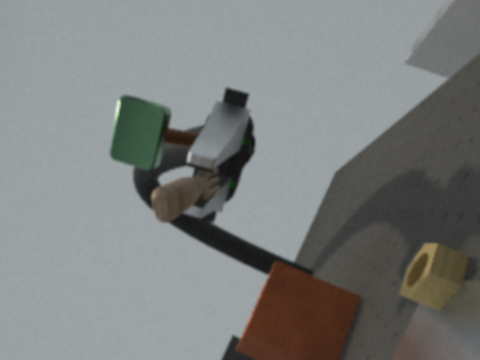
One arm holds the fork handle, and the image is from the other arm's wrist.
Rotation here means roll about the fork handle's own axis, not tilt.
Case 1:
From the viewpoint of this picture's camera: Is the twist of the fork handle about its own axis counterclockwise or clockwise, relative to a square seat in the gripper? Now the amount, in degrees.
21° counterclockwise

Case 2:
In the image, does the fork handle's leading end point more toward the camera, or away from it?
Toward
